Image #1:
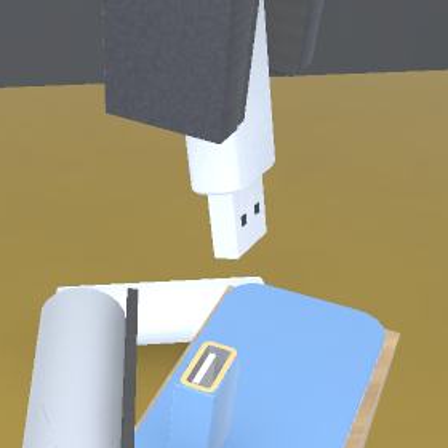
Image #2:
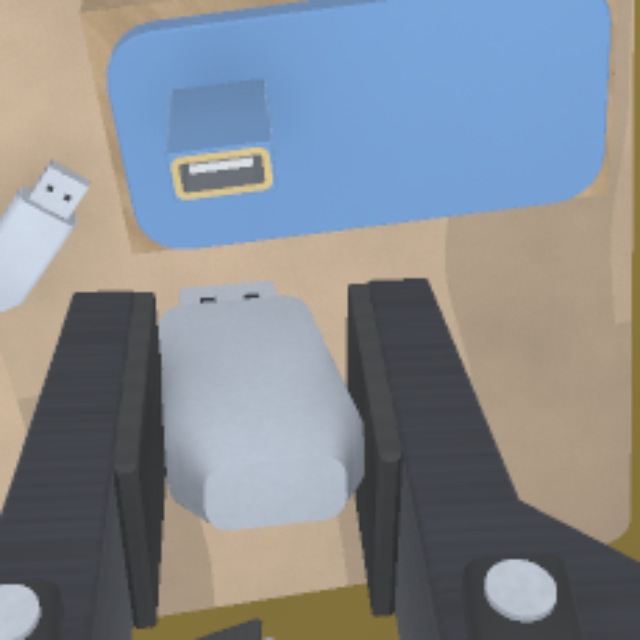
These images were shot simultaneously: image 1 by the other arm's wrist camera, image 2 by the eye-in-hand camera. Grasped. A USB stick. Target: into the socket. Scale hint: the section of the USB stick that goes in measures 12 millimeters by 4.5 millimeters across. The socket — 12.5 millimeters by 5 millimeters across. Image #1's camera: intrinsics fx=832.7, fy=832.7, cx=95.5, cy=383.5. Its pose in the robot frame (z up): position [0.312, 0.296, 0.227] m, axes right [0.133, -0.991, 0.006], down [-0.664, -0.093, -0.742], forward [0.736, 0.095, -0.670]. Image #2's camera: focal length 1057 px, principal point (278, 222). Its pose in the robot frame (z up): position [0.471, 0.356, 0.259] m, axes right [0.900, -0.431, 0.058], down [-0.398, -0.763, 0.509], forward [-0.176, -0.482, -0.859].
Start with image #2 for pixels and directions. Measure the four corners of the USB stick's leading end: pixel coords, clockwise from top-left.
(178, 287), (272, 279), (274, 312), (181, 321)
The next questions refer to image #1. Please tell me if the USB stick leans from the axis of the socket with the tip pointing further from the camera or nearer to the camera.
nearer
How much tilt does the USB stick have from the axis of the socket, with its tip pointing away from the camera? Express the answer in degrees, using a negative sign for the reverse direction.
-10
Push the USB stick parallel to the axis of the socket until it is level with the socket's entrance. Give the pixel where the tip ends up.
(223, 371)
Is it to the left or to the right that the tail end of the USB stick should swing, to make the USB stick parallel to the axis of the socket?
right
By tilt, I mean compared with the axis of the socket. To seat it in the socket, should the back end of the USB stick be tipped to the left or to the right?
right
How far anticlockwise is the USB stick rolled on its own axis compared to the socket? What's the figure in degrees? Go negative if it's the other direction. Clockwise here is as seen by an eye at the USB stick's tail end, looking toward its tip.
-5
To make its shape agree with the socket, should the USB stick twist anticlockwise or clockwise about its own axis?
anticlockwise
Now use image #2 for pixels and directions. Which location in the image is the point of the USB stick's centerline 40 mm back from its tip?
(263, 444)
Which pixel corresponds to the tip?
(226, 300)
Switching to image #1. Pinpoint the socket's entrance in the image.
(209, 366)
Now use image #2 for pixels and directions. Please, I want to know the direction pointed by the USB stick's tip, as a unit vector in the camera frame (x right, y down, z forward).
[-0.13, -0.26, 0.96]
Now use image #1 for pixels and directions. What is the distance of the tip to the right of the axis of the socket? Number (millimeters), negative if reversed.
2.8
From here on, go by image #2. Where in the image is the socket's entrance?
(222, 173)
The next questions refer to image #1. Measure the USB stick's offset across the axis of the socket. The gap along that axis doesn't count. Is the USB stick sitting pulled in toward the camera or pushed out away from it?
Pulled in toward the camera, 1.0 mm.
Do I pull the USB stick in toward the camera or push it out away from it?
Push it out away from the camera, 1.0 mm.
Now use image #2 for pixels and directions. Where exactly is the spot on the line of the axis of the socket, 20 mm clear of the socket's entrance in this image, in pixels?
(224, 244)
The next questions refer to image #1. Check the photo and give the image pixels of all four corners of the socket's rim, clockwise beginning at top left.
(208, 344), (232, 351), (209, 389), (185, 381)
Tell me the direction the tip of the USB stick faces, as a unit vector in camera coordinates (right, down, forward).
[0.18, 0.85, 0.49]
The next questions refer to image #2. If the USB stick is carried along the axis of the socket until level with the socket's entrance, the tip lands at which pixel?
(223, 191)
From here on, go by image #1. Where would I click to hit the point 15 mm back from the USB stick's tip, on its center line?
(232, 159)
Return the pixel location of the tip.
(241, 245)
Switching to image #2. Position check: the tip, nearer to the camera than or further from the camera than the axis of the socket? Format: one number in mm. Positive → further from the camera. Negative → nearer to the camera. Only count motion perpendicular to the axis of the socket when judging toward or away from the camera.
3.0
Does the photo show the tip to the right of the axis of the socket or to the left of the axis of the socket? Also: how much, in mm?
right, 0.2 mm
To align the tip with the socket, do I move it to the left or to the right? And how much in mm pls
left, 0.2 mm
